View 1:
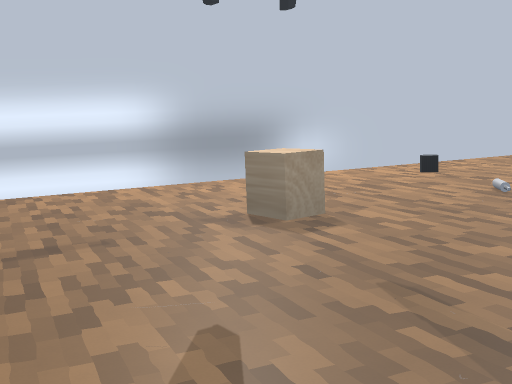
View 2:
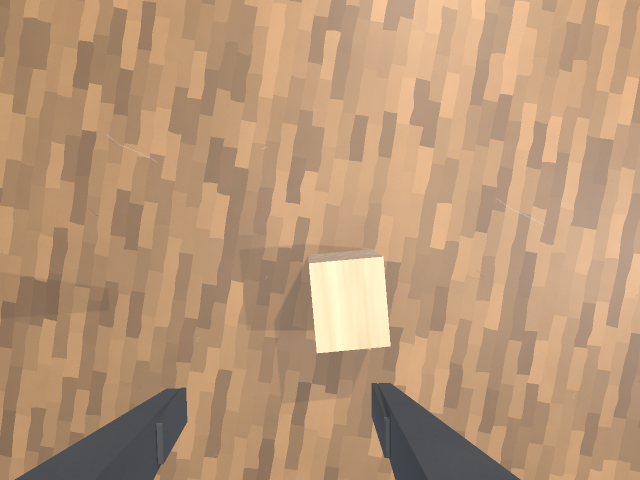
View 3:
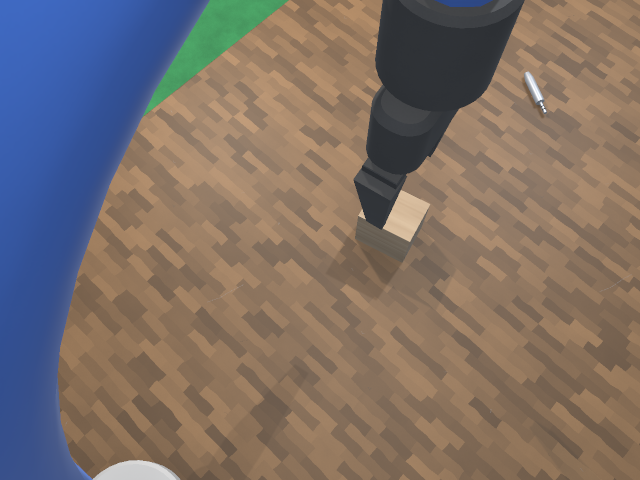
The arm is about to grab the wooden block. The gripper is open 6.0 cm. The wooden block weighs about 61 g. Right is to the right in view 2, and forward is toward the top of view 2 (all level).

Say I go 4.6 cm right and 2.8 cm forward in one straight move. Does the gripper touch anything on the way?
No.
